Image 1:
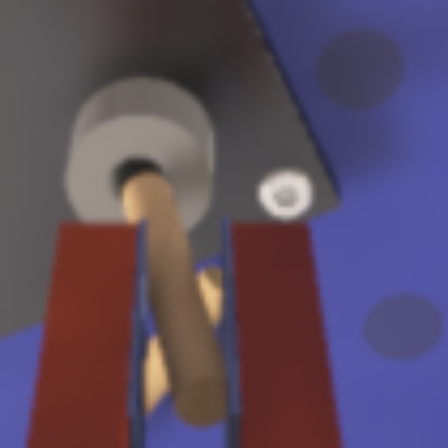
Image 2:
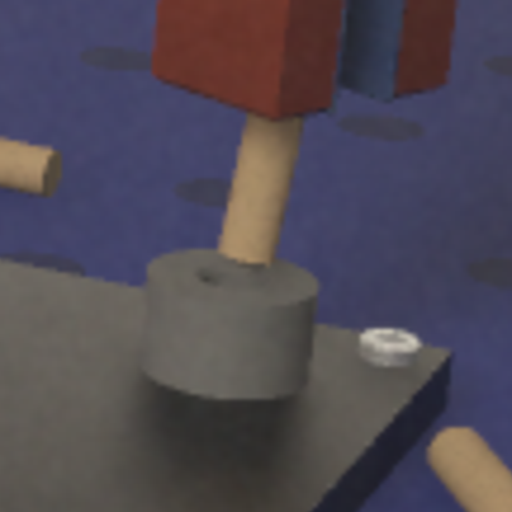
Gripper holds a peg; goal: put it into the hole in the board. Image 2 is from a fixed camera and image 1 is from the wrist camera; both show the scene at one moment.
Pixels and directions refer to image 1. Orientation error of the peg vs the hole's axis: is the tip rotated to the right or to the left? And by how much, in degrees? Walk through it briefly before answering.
Tip at x=147, y=196
30 mm back along its center line: x=187, y=342
If it were straight, that would be at x=135, y=346
The difference has a component of 52.1 px to the right
At about 9.94 px/mm, that's 52.1 / 9.94 = 5.2 mm
Its back end leans asin(5.2 / 30) = 10° that way, so its tip points to the left
Answer: left, 10°

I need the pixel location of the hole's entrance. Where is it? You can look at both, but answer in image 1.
x=139, y=181

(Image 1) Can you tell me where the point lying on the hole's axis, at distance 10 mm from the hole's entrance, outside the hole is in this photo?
x=135, y=225

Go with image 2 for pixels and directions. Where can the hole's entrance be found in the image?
x=232, y=277

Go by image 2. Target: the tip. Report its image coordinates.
x=246, y=256

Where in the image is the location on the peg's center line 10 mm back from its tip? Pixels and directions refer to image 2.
x=266, y=163

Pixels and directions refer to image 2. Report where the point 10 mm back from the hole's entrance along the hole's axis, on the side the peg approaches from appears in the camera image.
x=241, y=186

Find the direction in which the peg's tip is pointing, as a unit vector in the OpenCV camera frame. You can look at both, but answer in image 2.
[-0.19, 0.97, 0.13]

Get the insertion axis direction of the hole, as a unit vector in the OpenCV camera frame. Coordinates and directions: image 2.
[-0.06, 0.97, 0.25]

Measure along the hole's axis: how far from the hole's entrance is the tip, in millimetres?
2.3 mm

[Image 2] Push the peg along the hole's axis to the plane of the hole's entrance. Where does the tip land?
x=244, y=277

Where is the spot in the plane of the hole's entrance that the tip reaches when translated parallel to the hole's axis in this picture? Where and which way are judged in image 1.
x=148, y=186
